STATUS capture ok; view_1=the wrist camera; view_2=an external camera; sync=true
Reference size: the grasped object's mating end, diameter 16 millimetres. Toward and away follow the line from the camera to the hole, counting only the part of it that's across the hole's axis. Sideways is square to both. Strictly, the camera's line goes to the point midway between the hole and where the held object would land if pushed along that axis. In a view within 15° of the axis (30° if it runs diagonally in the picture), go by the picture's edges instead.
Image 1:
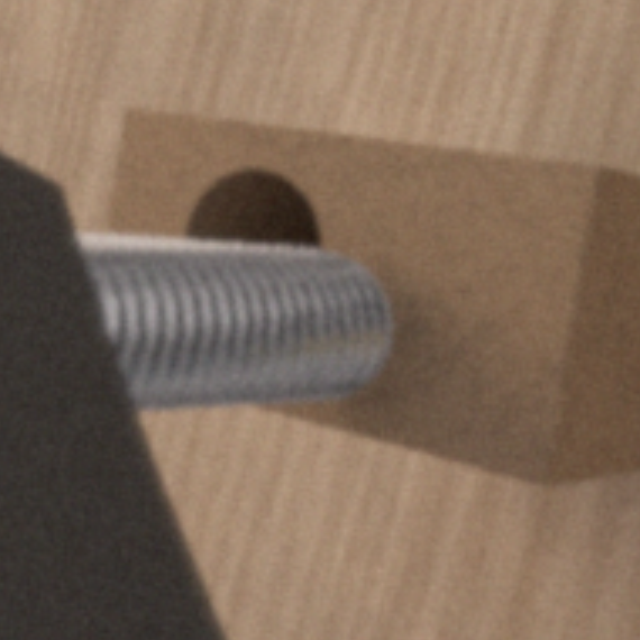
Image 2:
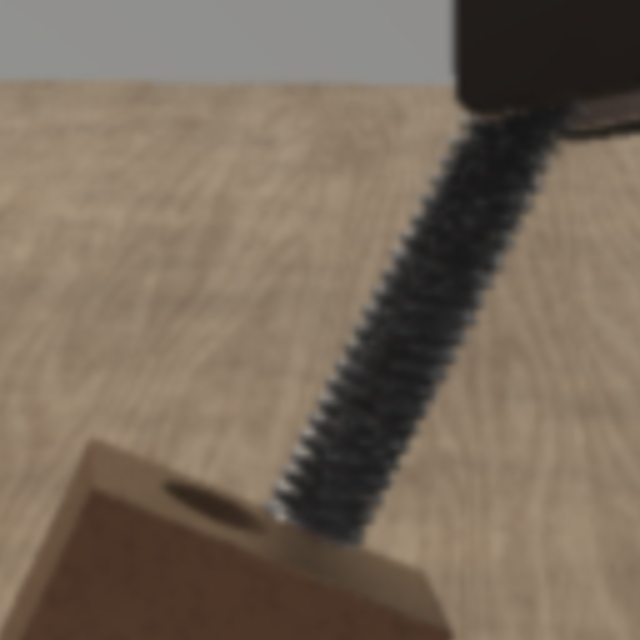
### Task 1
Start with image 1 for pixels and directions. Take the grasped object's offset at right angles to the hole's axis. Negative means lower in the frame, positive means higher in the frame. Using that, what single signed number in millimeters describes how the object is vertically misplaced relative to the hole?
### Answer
-8.3 mm
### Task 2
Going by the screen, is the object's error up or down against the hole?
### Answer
The error is down on the screen.
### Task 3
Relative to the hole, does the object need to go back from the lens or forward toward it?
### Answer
Back from the lens, 11.7 mm.
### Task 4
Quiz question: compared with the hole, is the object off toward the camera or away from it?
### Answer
Toward it
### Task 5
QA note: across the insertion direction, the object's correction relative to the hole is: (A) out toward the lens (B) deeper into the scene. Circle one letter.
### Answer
B
